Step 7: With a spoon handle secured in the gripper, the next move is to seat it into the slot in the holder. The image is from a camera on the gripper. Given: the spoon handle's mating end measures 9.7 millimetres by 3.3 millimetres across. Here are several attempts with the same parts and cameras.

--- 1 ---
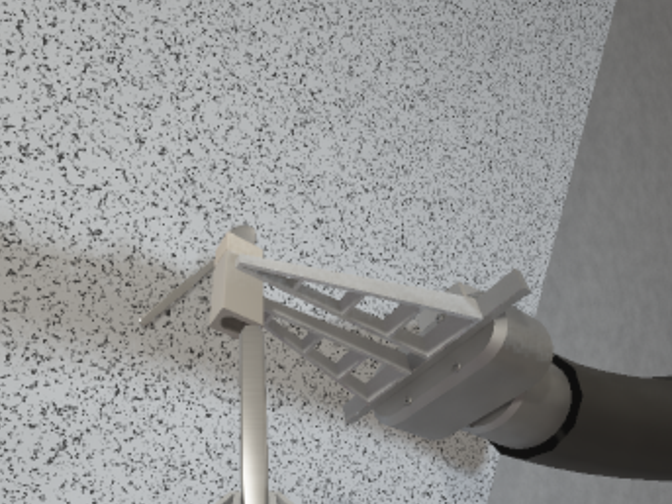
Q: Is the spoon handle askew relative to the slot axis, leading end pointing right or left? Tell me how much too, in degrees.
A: left, 2 deg
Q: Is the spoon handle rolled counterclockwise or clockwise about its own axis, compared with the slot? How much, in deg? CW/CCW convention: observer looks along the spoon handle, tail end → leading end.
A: counterclockwise, 30 deg
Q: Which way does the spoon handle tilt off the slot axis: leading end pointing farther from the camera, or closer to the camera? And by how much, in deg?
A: closer, 8 deg
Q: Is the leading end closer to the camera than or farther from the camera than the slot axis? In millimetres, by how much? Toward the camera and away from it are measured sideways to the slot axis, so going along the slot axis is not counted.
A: closer, 5 mm
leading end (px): (251,327)
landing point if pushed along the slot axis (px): (251,317)
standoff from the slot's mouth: 6 mm

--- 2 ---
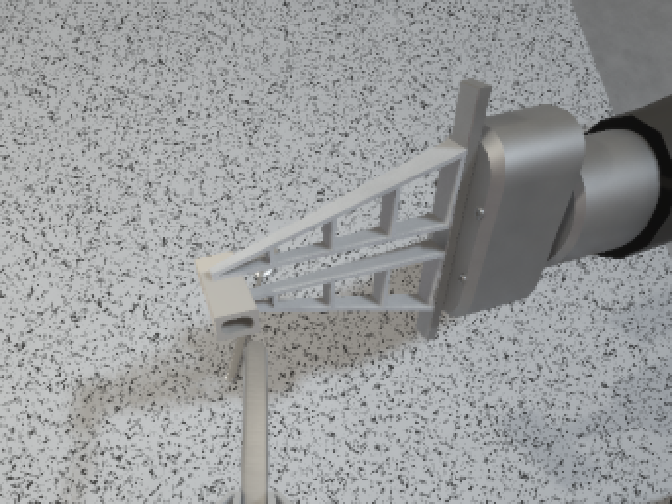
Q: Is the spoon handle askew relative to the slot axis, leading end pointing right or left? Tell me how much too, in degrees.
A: right, 16 deg
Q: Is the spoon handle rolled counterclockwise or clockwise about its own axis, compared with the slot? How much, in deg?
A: clockwise, 13 deg
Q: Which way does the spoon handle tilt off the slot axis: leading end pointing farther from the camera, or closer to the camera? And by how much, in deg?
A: closer, 4 deg
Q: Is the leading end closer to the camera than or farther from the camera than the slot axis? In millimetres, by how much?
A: farther, 3 mm
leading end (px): (256,343)
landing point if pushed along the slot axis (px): (249,326)
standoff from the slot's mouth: 12 mm

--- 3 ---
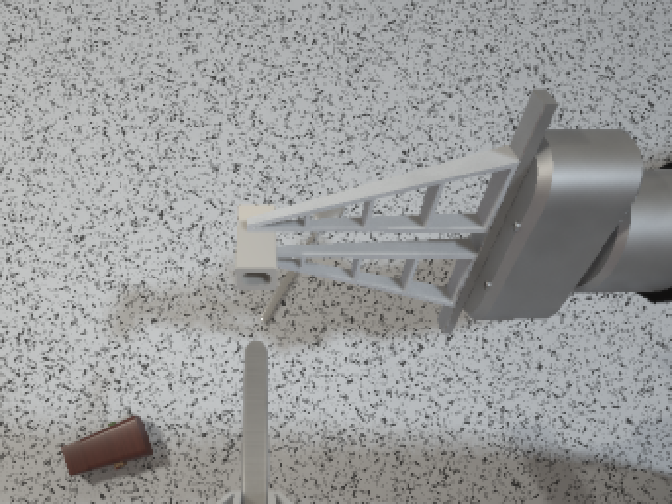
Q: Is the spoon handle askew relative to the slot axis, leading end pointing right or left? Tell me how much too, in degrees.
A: 0 deg
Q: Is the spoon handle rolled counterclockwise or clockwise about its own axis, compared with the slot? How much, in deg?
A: 0 deg
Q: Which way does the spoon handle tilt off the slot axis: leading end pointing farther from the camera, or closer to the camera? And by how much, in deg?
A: 0 deg
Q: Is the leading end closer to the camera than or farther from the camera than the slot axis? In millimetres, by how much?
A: 0 mm
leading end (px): (256,343)
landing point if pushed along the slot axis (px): (256,279)
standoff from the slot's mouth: 40 mm

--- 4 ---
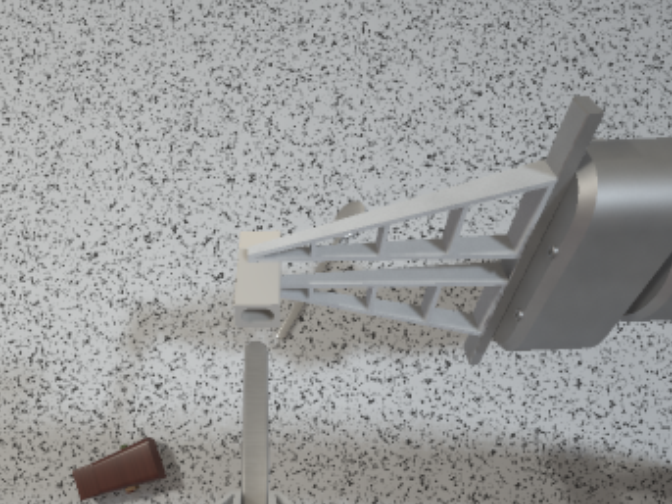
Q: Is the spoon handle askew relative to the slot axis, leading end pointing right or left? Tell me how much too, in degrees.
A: left, 2 deg
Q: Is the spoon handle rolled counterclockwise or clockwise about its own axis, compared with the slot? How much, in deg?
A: clockwise, 6 deg
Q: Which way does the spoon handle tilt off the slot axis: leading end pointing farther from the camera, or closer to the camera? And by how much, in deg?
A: 0 deg
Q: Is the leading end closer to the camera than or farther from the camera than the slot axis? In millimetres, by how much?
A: farther, 5 mm
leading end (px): (256,343)
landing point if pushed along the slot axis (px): (257,324)
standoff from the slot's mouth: 11 mm

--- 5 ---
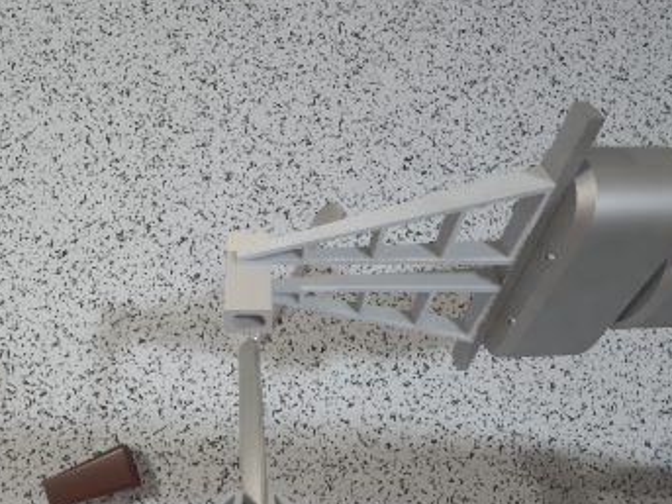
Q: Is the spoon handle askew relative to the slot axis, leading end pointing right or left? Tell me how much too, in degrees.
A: left, 2 deg
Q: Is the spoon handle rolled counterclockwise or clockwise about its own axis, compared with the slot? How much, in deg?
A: counterclockwise, 28 deg
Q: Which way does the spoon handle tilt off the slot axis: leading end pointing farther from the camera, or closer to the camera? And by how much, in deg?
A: 0 deg
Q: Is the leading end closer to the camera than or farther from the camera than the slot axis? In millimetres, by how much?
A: farther, 10 mm
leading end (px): (248,342)
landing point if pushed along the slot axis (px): (248,340)
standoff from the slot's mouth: 1 mm

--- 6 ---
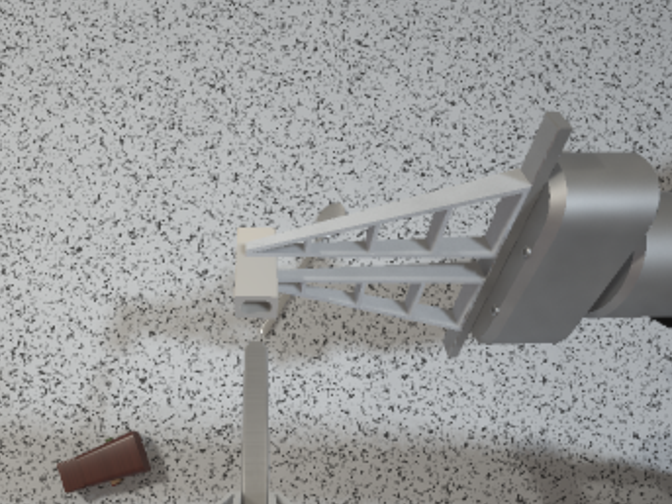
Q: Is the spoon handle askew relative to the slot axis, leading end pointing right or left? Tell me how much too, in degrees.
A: 0 deg
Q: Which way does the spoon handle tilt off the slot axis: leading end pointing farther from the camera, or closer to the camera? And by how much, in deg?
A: 0 deg
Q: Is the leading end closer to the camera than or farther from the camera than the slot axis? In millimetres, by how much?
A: closer, 1 mm
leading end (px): (256,343)
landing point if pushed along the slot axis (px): (256,305)
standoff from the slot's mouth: 22 mm

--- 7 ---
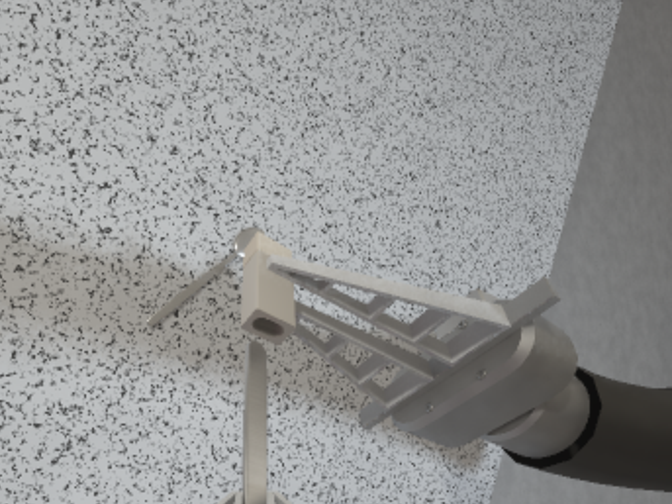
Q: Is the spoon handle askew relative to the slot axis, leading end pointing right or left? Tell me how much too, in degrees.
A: 0 deg
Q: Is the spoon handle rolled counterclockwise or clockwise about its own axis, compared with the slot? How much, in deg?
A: counterclockwise, 1 deg
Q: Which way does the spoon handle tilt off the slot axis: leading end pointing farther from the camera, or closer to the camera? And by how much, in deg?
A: 0 deg
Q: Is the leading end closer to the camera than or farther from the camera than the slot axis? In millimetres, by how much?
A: farther, 8 mm
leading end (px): (256,343)
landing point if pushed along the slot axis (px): (256,341)
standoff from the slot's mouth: 1 mm

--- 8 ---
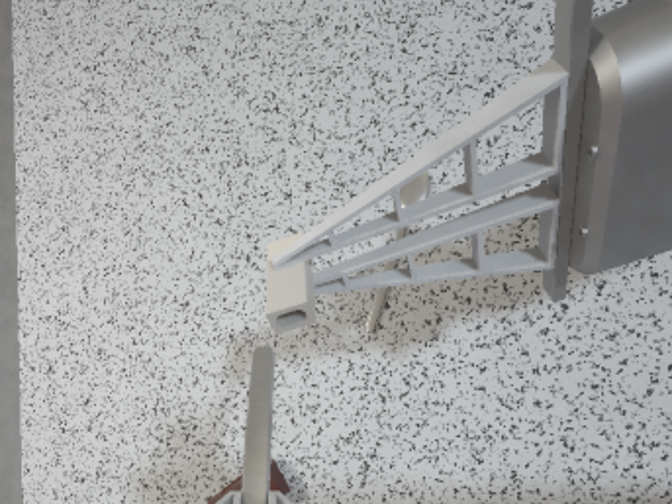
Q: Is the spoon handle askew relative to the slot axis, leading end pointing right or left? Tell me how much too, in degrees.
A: right, 2 deg
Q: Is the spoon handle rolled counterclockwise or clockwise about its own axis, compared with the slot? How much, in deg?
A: clockwise, 18 deg
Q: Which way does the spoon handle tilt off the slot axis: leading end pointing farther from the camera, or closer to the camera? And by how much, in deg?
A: farther, 1 deg
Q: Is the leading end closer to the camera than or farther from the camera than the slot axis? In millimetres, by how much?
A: farther, 2 mm
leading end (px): (263,347)
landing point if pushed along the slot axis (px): (264,323)
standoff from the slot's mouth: 15 mm
